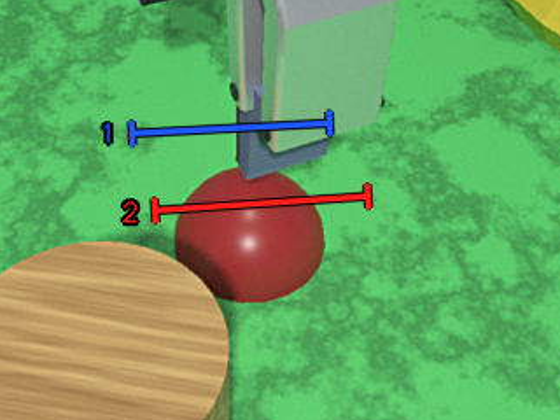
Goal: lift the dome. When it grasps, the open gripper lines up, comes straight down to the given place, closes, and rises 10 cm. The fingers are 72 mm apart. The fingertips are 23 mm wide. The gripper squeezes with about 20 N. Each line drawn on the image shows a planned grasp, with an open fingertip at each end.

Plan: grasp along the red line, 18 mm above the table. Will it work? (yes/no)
no
